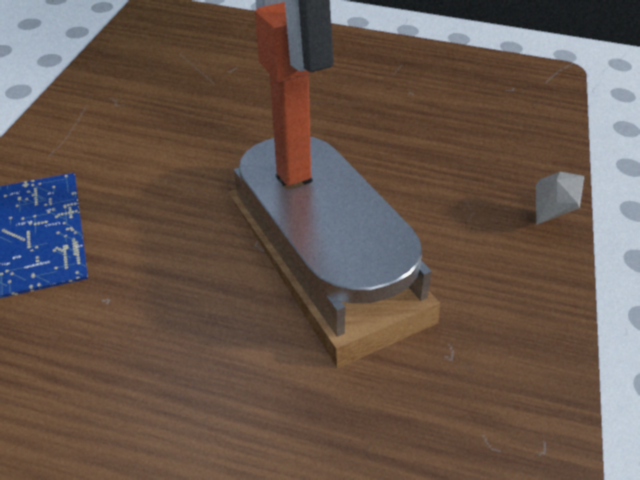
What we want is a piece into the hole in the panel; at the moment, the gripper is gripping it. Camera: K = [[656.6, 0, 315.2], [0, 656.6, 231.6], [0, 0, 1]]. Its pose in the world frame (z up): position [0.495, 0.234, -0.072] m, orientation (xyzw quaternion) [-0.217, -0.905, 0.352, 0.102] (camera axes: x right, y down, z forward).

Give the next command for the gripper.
It's lined up and straight, so slide it straight in.
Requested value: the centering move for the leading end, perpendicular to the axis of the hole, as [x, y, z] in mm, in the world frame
[0.0, 0.0, 0.0]
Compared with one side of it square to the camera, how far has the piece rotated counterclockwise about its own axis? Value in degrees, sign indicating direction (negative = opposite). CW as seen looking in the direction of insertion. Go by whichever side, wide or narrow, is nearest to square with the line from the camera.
24.6
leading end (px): (293, 175)
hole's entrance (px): (293, 177)
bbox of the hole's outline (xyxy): [274, 166, 313, 189]
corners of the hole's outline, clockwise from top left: (274, 174), (300, 166), (313, 181), (287, 189)
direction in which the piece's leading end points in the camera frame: [0.02, 0.75, 0.67]
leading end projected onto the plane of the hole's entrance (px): (293, 177)
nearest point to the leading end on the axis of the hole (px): (293, 175)
